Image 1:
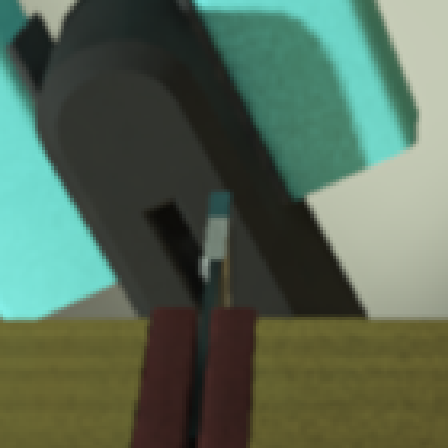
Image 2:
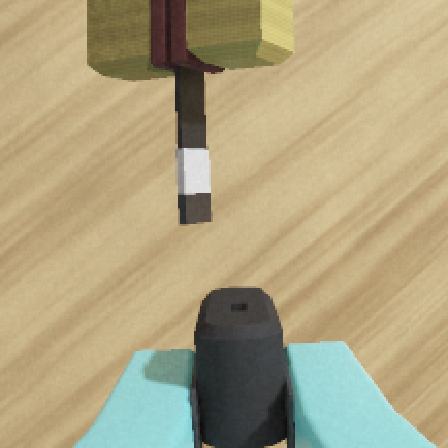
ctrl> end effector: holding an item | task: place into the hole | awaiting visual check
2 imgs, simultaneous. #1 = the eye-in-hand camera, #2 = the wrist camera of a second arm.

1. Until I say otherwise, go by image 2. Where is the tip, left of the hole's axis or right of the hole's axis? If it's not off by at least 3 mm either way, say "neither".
Left

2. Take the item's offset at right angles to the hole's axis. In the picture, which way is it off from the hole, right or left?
left

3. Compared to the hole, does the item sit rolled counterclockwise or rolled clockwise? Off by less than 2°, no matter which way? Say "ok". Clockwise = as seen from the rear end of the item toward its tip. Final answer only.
Clockwise

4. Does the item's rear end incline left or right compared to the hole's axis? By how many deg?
0°

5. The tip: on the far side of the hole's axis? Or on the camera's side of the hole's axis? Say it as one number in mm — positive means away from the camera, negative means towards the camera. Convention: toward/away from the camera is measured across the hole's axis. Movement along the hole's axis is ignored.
-4.2

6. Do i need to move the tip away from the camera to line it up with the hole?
Yes
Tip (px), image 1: (221, 245)
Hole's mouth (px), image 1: (188, 256)
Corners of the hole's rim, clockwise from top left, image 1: (147, 213), (174, 201), (228, 298), (202, 310)
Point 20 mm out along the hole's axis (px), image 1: (171, 393)
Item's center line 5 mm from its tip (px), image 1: (218, 279)
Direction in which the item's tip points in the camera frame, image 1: [0.00, -0.43, 0.90]
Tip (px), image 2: (195, 223)
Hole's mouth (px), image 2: (238, 306)
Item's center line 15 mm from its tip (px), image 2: (191, 112)
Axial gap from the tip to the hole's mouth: 12.4 mm
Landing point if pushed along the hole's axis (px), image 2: (200, 313)
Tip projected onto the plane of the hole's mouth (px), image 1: (228, 169)
